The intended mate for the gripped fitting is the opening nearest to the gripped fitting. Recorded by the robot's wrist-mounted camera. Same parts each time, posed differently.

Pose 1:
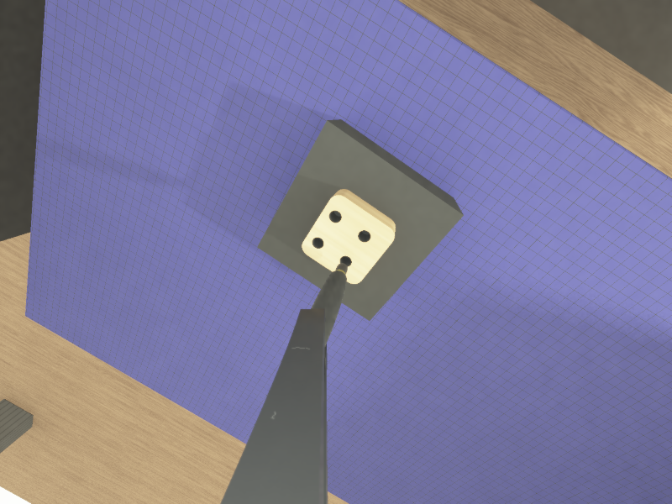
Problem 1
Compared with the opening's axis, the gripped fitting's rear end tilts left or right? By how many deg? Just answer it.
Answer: 0°
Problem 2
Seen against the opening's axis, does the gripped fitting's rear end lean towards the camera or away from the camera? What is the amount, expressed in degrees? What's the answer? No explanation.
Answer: 0°
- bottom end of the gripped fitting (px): [342, 267]
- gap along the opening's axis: 11.2 mm

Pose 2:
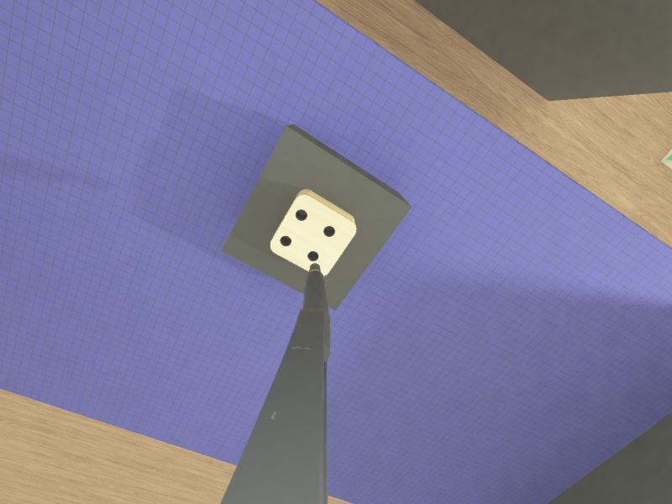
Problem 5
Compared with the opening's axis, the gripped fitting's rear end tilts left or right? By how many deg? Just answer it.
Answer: right, 3°
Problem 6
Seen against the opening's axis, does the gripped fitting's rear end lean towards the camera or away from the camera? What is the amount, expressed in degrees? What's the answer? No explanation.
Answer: towards, 1°
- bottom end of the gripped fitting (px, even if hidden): [314, 267]
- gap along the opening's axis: 27.5 mm
